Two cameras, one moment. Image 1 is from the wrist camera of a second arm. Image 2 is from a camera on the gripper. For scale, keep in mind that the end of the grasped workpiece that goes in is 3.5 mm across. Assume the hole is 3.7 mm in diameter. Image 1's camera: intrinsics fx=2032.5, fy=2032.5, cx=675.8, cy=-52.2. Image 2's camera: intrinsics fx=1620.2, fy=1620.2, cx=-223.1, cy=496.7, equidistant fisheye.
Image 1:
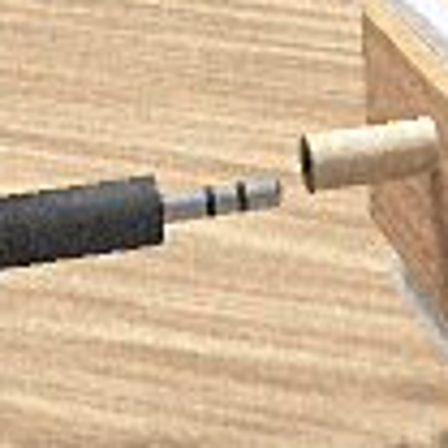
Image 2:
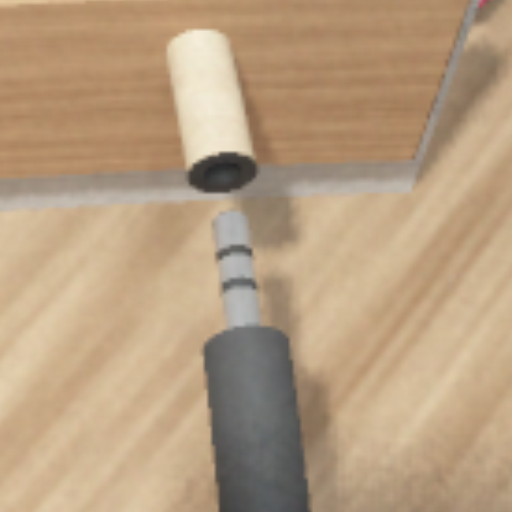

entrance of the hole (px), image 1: (307, 164)
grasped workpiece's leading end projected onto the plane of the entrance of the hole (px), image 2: (223, 188)
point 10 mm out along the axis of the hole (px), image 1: (221, 178)
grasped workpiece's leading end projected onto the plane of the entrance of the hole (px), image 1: (309, 186)
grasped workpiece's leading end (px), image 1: (280, 191)
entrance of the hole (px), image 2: (222, 172)
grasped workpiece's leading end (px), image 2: (229, 217)
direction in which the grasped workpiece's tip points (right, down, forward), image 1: [0.93, -0.11, 0.36]
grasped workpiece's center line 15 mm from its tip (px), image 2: (247, 356)

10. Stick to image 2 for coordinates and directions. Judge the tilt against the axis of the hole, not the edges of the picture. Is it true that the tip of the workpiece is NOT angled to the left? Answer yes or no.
yes

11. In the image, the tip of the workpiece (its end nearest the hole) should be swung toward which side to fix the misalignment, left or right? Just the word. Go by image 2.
left

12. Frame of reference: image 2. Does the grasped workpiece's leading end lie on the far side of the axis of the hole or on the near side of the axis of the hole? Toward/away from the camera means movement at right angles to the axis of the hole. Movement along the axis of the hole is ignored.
far side
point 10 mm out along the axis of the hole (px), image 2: (238, 262)
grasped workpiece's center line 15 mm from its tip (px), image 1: (148, 211)

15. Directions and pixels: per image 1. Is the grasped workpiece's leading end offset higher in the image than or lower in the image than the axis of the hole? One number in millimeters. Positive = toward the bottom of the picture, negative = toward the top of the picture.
2.5

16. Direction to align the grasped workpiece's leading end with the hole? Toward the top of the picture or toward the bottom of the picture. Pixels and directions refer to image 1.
up
